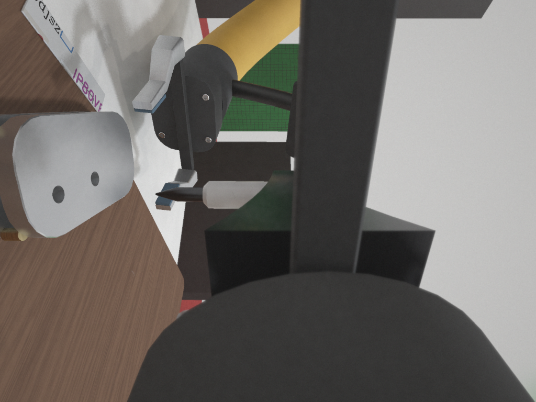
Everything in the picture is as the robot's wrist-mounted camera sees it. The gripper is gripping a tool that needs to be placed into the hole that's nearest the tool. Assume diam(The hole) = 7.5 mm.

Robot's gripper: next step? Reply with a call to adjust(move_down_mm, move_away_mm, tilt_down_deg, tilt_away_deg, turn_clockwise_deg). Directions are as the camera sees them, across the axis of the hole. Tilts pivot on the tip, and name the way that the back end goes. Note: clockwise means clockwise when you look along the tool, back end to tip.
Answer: adjust(0.2, 0.1, 0, 0, 0)

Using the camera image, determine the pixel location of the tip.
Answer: (155, 194)

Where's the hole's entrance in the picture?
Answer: (58, 194)

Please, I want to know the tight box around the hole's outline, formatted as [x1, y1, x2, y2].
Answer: [52, 185, 64, 203]

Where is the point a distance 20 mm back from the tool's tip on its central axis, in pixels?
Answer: (204, 194)

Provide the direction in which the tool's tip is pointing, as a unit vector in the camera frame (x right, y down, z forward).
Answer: [-1.00, -0.01, 0.01]

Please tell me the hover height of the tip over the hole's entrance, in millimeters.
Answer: 40

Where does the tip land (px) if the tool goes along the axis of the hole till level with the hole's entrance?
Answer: (58, 193)

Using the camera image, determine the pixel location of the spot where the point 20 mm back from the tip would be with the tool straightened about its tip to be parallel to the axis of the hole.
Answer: (204, 194)
